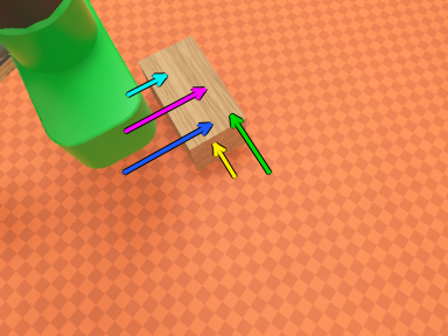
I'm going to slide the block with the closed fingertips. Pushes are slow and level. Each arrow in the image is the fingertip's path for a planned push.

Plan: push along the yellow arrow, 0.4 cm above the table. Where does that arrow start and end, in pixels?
From (234, 176) to (215, 144)

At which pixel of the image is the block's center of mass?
(194, 104)

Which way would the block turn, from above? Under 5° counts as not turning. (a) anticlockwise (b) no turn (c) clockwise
b
